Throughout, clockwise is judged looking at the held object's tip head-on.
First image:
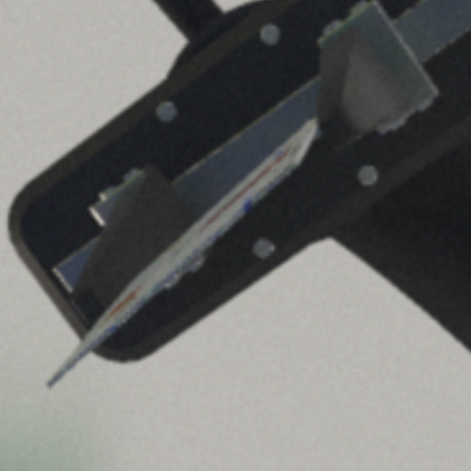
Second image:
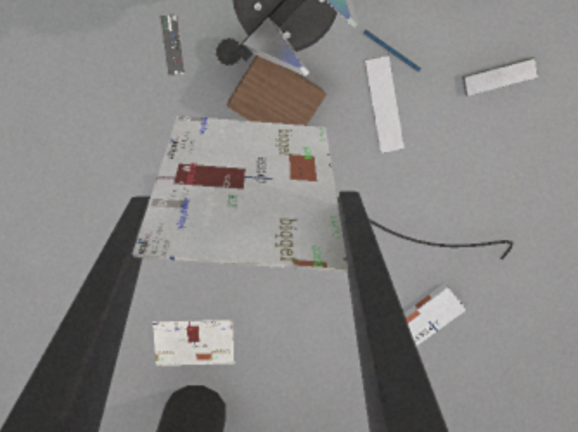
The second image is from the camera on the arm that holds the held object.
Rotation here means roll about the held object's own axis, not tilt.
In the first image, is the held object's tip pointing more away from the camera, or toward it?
Toward

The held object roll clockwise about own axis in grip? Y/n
No

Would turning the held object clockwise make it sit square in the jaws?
Yes
